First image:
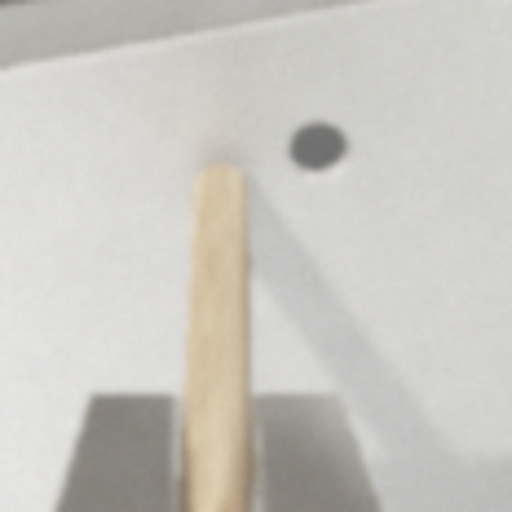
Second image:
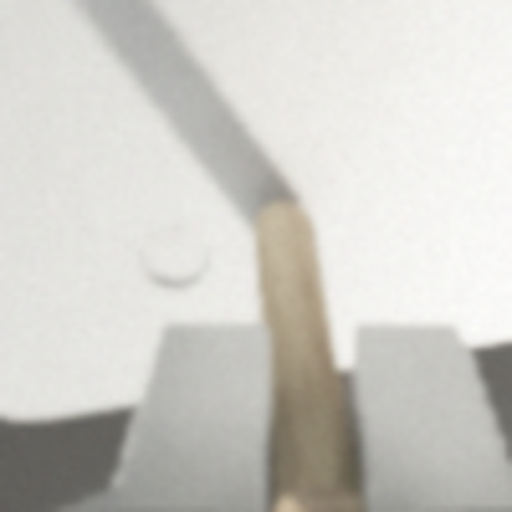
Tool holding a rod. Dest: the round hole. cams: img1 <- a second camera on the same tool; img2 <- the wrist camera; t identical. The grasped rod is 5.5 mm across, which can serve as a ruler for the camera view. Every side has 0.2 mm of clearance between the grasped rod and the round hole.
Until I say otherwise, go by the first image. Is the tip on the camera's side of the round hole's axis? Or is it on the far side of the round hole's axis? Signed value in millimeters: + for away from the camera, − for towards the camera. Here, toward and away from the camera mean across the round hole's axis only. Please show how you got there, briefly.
The first image: tip at (221, 189), round hole at (318, 150)
The second image: tip at (284, 231), round hole at (174, 258)
Let g be the gap along the axis, d the offset away from the first image's camera, and s the offset to the right in the first image
s ≈ -9.9 mm
In the first image it looks 1.6 mm out along the axis: 0.34 g + 0.94 d + 0.08 s = 1.6
In the second image it looks -3.1 mm out along the axis: 0.43 g - 0.88 d + 0.22 s = -3.1
Solving: g = 1.8 mm, d = 1.9 mm
Answer: 1.9

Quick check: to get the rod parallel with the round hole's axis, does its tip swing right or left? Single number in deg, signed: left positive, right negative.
3

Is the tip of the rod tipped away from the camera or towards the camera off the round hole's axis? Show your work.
If it were straight, the rod would be seen about 21° from end-on
It's seen about 27° from end-on
Its rear end leans 27 - 21 = 6° away from the camera, so its tip points towards the camera
Answer: Towards

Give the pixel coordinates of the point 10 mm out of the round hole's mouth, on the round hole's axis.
(327, 187)

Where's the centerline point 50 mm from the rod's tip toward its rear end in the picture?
(216, 497)

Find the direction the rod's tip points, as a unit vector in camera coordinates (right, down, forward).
[0.03, -0.43, 0.90]

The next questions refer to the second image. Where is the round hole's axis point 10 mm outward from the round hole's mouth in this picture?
(170, 309)

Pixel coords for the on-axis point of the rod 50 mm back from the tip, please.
(314, 480)

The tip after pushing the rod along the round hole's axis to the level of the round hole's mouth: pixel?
(284, 223)

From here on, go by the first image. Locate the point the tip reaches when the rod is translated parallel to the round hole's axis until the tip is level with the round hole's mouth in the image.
(220, 183)
